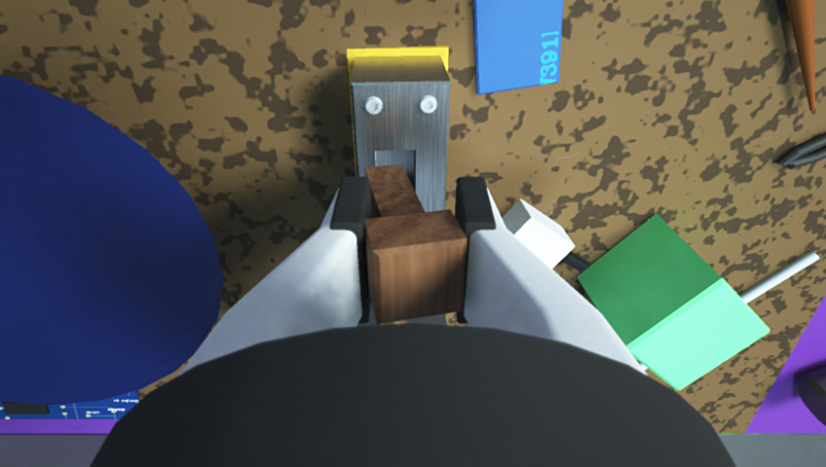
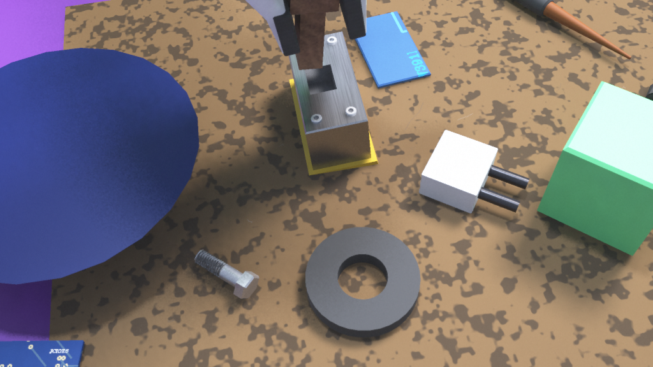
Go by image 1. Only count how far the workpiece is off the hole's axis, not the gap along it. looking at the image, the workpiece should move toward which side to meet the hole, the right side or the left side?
the right side
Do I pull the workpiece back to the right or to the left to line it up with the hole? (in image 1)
right
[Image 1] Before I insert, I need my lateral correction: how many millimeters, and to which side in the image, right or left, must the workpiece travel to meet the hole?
3.3 mm, right
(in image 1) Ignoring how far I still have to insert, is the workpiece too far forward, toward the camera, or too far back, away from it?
It's too far forward.
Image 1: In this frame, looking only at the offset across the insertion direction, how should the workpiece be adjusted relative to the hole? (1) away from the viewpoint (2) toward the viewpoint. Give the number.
1
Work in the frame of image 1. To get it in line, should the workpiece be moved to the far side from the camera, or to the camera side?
To the far side from the camera, 1.8 mm.
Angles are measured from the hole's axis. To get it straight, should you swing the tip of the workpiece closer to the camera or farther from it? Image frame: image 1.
closer
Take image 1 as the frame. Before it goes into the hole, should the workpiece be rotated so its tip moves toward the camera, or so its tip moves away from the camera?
It should be rotated so its tip moves toward the camera.
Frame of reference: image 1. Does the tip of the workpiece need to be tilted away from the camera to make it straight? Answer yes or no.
no
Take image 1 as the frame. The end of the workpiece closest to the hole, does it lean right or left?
It leans left.
